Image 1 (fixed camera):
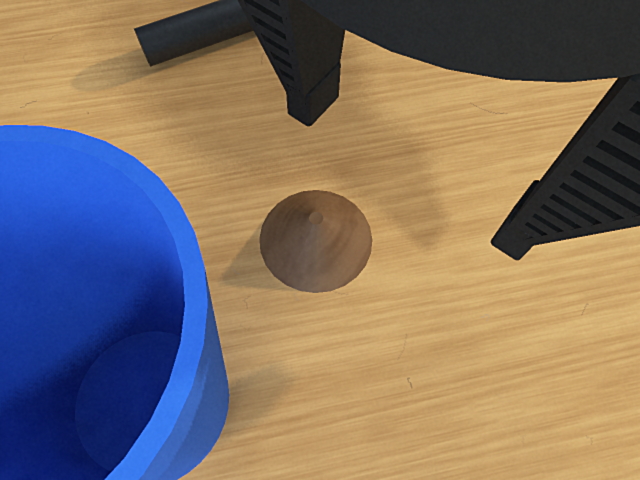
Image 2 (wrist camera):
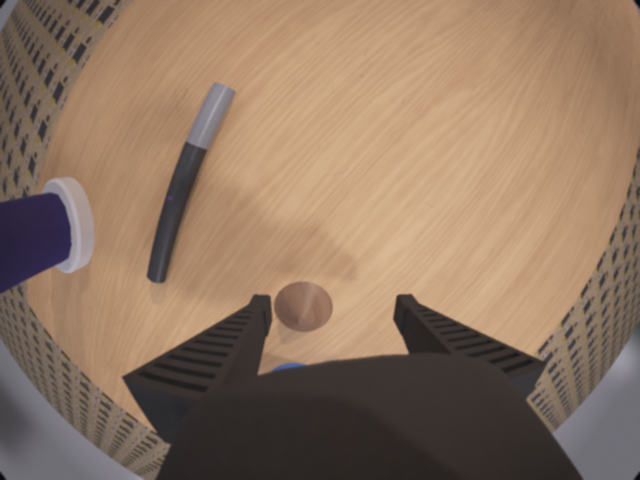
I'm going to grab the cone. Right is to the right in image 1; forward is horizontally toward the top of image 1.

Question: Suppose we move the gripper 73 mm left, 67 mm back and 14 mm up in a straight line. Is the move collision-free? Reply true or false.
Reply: false
